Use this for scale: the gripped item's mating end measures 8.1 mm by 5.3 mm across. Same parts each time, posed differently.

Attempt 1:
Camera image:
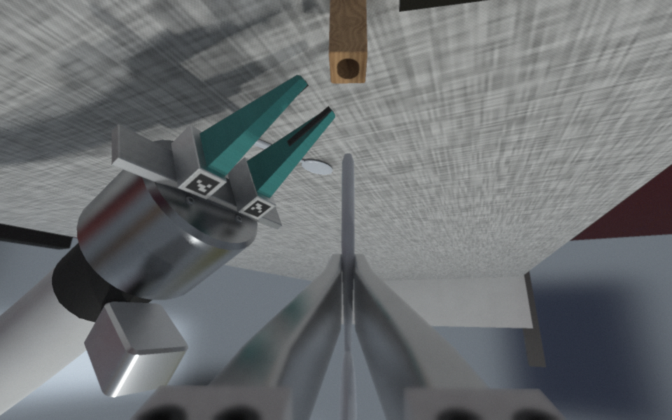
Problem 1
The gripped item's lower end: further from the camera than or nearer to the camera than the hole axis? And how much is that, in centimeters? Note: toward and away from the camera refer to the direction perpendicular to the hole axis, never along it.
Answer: 0.00 cm

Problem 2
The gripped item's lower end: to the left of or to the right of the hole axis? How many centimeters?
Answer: 0.00 cm
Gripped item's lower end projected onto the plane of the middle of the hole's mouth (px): (348, 69)
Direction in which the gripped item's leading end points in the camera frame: [0.01, -0.95, 0.30]

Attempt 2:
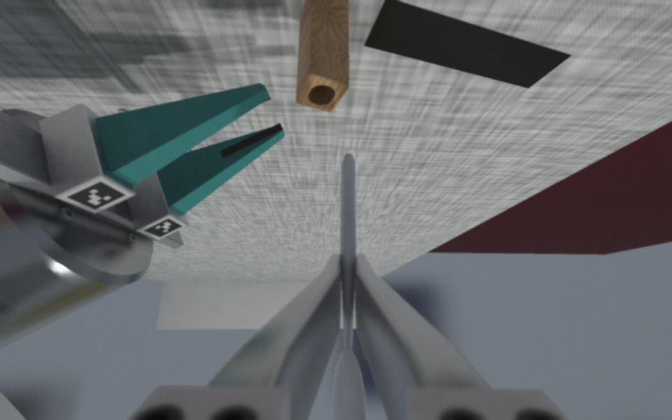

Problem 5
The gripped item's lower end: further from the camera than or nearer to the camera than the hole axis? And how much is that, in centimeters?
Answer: Further, 0.86 cm

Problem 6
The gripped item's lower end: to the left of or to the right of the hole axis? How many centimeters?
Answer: Right, 1.17 cm
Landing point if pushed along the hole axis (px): (347, 108)
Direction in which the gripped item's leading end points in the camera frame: [0.01, -0.95, 0.30]

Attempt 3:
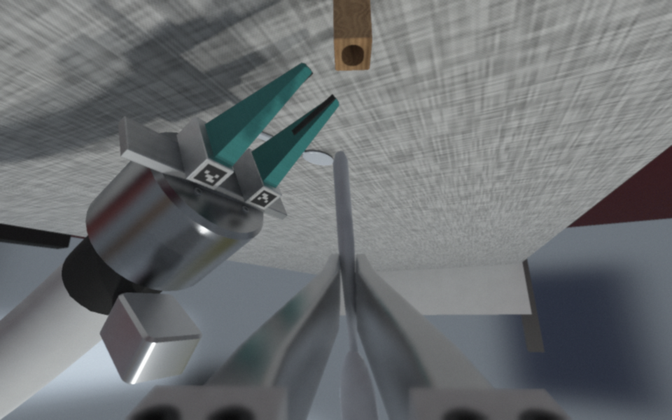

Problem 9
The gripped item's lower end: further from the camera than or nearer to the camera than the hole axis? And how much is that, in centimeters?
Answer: Nearer, 0.32 cm

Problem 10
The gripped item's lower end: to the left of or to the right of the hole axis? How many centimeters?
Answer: Left, 0.71 cm
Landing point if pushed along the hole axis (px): (337, 51)
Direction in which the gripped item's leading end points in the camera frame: [-0.07, -0.97, 0.24]

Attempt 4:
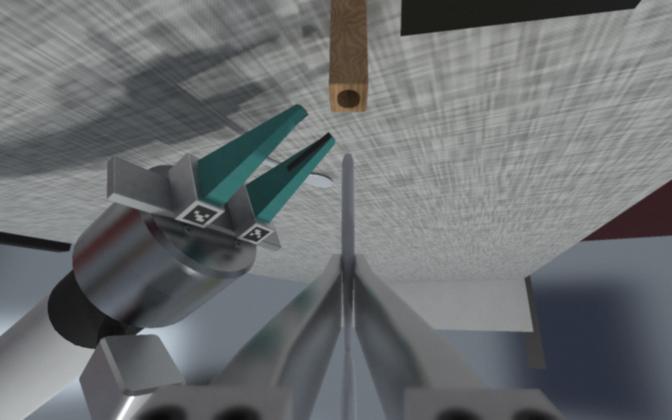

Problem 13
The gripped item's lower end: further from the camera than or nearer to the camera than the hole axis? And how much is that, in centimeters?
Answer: Nearer, 0.18 cm

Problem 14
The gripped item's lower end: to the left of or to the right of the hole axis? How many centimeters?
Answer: Left, 0.02 cm
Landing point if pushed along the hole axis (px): (348, 96)
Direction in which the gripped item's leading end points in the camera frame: [0.01, -0.95, 0.30]

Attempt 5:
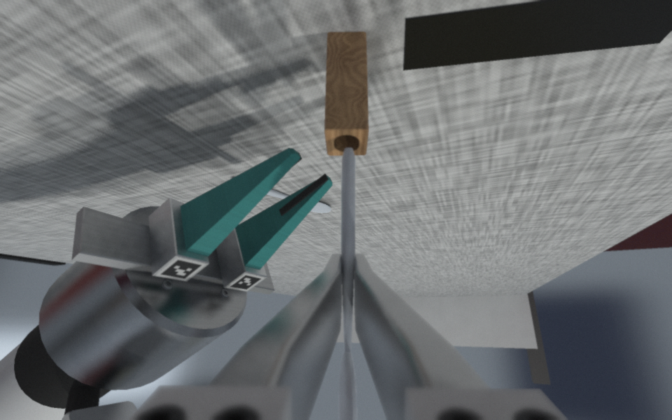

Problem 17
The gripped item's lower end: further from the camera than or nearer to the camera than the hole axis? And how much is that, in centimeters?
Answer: Nearer, 0.36 cm

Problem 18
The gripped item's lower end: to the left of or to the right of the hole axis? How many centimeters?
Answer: Right, 0.08 cm
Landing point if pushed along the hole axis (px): (348, 139)
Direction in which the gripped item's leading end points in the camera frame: [0.01, -0.99, 0.14]

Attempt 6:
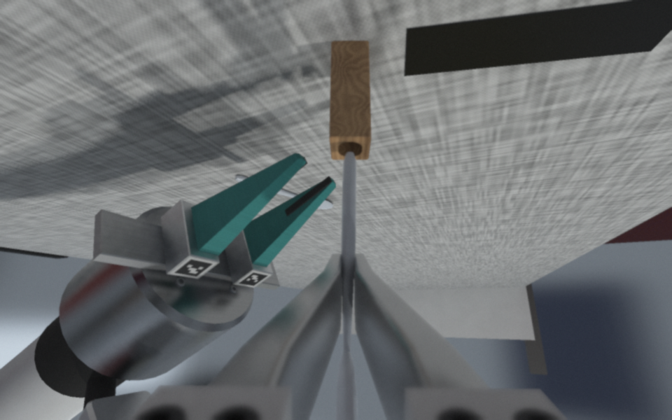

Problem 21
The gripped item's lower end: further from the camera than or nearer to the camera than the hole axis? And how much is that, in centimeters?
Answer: Nearer, 0.38 cm

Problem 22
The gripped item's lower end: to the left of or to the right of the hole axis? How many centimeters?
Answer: Left, 0.02 cm
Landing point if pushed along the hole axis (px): (349, 145)
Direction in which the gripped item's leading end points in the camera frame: [0.02, -0.96, 0.27]

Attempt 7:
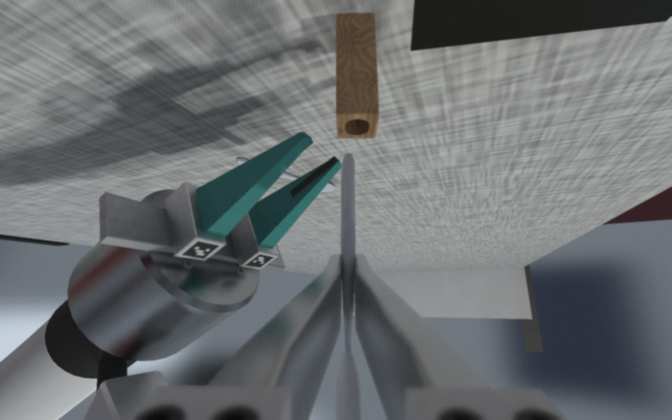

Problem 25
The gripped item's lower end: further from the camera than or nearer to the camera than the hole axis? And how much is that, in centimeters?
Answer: Further, 0.29 cm

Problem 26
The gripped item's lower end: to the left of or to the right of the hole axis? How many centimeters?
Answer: Left, 0.41 cm
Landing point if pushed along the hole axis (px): (347, 131)
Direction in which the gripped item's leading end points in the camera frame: [0.01, -0.95, 0.30]

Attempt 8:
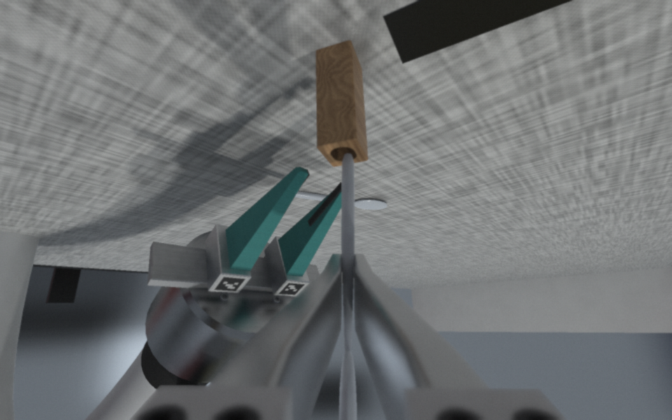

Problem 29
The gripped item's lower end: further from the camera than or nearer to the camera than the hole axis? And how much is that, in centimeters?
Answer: Nearer, 0.05 cm

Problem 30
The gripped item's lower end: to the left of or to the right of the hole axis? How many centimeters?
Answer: Right, 0.19 cm
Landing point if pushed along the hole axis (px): (347, 153)
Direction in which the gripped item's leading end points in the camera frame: [0.01, -0.95, 0.31]
